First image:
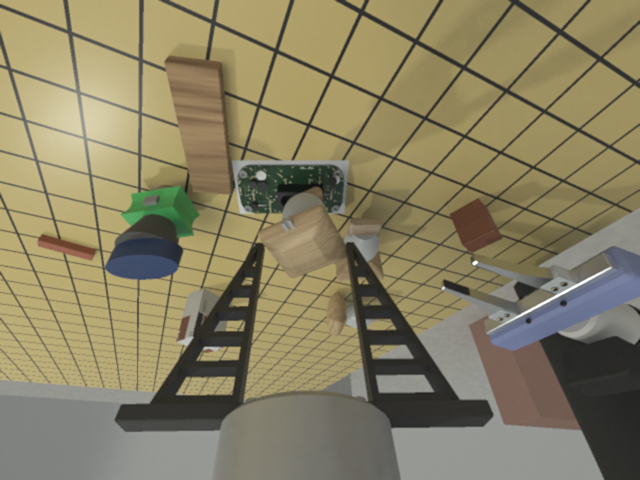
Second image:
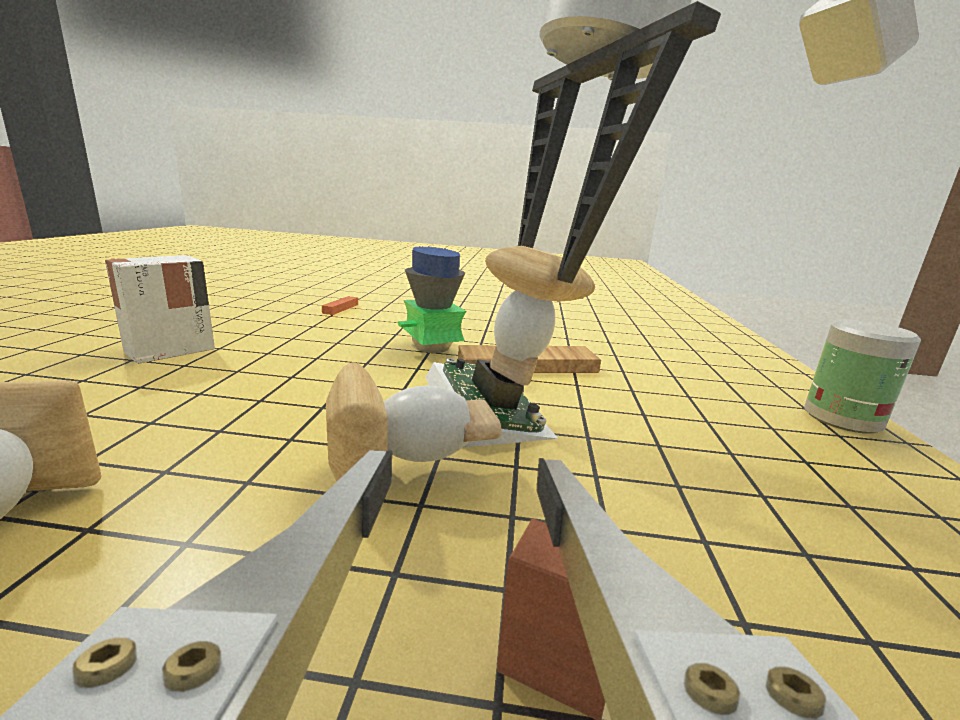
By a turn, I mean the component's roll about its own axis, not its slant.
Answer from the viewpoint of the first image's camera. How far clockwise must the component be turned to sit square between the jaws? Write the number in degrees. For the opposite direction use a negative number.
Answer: 27
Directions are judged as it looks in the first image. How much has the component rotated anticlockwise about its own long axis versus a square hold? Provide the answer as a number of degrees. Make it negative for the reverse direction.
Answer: 27
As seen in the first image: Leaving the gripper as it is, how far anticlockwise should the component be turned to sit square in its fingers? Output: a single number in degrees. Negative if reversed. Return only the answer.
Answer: -27
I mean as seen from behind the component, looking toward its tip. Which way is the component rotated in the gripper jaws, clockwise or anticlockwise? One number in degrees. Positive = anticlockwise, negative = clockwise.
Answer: 27
